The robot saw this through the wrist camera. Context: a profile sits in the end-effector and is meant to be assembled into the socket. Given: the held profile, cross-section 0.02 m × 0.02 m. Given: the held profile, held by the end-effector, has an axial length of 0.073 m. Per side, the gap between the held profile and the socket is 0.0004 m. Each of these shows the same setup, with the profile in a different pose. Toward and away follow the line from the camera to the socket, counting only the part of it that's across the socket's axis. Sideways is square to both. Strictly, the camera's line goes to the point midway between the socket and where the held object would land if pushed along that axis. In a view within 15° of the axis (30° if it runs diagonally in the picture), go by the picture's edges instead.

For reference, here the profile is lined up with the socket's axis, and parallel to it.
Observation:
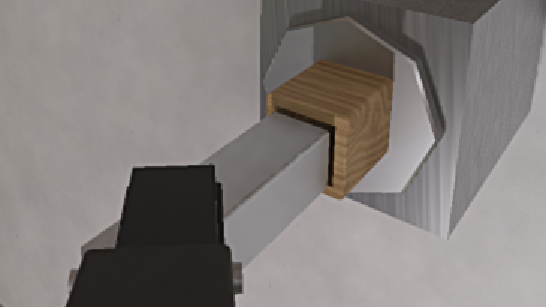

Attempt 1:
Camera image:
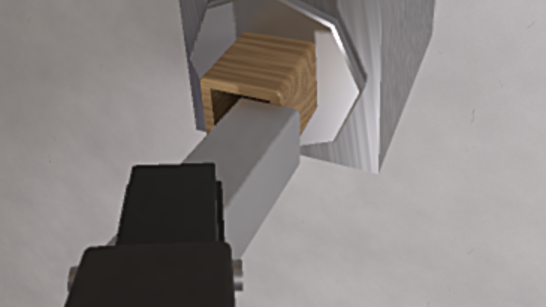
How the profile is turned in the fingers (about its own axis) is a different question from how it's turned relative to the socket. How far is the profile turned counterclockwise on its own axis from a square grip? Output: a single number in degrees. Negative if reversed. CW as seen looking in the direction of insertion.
1
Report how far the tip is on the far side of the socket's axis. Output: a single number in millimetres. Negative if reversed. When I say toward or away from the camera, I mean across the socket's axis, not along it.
-5.7
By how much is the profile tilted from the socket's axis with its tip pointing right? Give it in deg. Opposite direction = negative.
3
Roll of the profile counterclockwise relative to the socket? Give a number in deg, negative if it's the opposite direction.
0
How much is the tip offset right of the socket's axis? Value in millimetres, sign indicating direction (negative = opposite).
8.7
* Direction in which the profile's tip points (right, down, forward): [0.43, -0.33, 0.84]

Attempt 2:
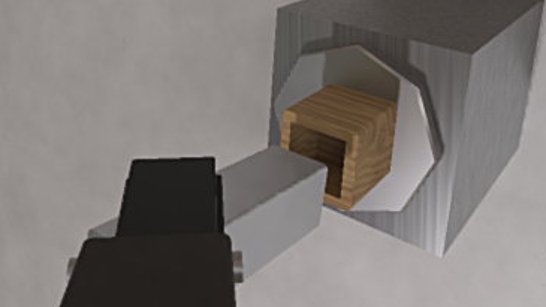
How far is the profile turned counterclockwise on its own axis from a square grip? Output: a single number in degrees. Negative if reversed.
0
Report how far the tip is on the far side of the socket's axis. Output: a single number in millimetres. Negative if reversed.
-2.0
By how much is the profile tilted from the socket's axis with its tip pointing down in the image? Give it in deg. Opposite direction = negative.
4
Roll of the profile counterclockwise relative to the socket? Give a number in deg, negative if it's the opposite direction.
0
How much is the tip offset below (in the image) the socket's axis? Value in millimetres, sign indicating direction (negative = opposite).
2.4
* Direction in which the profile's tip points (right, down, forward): [0.59, -0.06, 0.81]

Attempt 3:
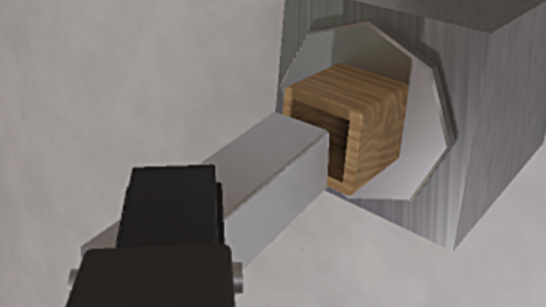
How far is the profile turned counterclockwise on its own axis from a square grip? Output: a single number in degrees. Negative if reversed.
0
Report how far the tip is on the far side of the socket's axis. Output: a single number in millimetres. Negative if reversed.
0.2
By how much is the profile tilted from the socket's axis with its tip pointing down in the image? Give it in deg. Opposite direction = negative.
-6
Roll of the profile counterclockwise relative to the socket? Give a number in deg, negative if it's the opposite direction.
1
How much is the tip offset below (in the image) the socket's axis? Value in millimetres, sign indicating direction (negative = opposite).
-0.2
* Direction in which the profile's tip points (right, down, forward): [0.61, -0.25, 0.75]

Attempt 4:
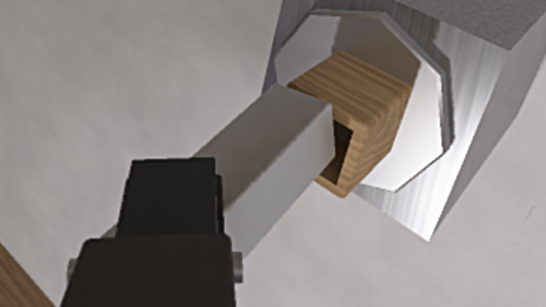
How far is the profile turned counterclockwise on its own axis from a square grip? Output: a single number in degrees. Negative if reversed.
0
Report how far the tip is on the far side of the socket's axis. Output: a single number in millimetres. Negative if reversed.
-6.0
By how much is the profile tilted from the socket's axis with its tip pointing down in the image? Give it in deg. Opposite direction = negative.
-6
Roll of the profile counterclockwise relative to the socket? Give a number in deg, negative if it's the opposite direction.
13
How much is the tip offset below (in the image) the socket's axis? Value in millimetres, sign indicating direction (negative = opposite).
-6.7
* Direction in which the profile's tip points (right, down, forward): [0.63, -0.43, 0.65]

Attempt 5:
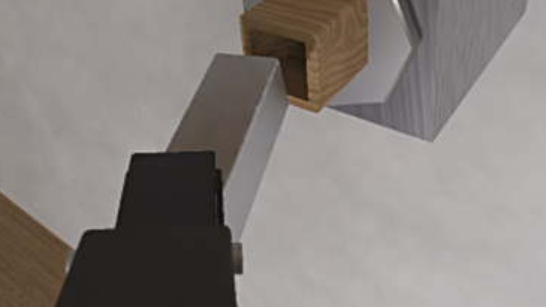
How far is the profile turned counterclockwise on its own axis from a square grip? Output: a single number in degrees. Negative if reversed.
4
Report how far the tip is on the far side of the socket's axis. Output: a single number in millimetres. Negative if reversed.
1.5
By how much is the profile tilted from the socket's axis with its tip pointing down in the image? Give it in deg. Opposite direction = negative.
-21
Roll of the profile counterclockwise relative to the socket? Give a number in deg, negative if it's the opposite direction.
0
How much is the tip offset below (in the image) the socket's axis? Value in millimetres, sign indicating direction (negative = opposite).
-1.2
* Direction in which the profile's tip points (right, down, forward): [0.33, -0.62, 0.72]

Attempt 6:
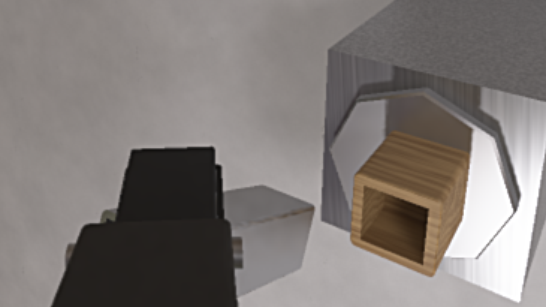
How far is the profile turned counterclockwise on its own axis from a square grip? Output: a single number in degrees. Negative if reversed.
0
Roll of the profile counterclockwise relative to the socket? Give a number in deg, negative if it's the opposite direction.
0
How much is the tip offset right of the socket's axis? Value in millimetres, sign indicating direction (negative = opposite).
-25.8
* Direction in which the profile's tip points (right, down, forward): [0.50, 0.18, 0.85]

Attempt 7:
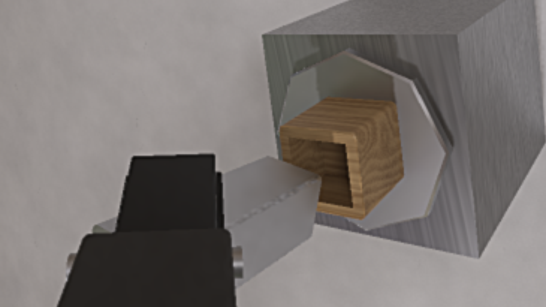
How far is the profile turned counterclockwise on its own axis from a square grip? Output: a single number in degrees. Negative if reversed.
0
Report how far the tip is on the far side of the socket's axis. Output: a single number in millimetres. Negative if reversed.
6.1
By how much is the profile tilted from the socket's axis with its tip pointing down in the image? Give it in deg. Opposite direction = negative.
6
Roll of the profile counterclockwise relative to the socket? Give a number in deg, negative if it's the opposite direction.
-13
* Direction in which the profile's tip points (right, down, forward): [0.55, 0.01, 0.83]
